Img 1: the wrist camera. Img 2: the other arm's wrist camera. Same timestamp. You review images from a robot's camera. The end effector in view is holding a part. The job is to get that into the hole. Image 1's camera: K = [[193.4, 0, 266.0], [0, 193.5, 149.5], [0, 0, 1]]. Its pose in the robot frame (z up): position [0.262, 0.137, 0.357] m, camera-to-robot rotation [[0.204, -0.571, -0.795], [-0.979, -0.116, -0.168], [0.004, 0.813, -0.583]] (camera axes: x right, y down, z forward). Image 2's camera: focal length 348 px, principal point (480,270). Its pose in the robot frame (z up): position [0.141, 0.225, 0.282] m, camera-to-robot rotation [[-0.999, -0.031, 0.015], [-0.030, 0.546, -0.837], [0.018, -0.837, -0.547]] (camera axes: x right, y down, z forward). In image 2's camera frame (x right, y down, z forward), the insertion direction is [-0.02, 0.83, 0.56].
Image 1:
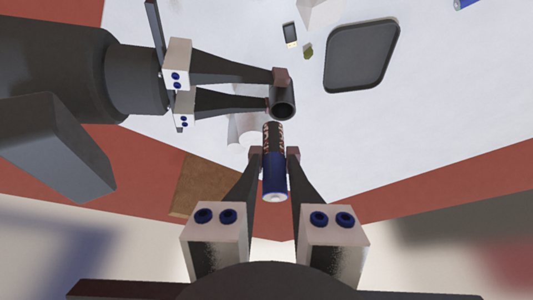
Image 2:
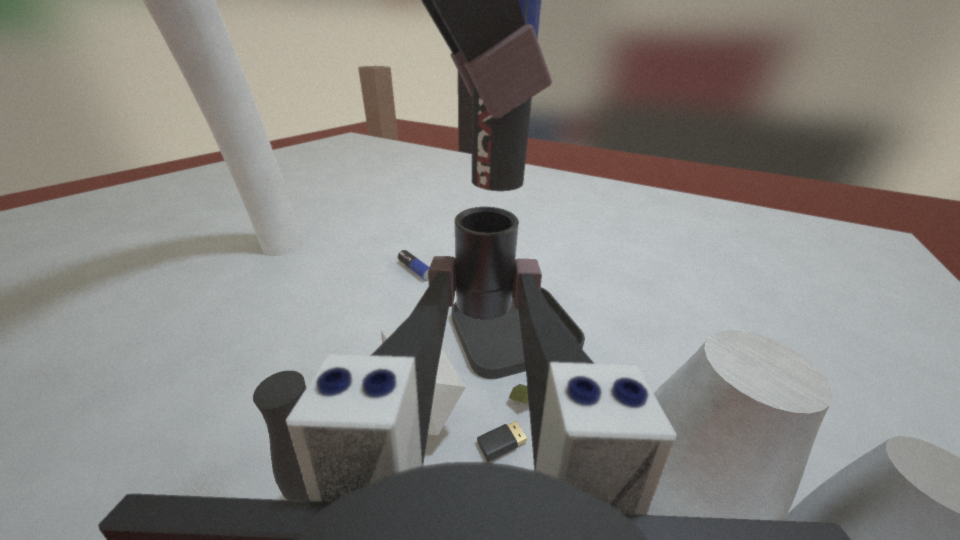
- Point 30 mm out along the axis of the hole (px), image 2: (489,142)
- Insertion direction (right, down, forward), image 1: [0.01, -0.81, 0.58]
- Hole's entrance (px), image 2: (486,219)
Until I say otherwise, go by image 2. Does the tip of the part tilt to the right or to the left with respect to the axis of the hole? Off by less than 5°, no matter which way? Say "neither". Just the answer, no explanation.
neither
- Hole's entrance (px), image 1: (282,111)
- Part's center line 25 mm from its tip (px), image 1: (273,150)
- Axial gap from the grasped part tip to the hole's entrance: 18.3 mm
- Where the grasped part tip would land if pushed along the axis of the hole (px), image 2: (495,229)
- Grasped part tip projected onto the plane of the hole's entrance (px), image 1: (272,113)
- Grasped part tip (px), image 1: (272,127)
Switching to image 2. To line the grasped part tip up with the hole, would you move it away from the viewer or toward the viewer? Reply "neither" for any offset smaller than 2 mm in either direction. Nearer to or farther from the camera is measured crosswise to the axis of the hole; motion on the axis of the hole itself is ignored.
Away
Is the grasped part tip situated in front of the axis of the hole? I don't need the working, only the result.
Yes
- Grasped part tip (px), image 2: (497,182)
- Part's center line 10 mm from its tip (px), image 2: (498,153)
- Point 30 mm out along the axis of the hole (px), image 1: (283,136)
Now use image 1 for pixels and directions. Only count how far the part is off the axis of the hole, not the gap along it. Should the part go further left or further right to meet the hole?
right
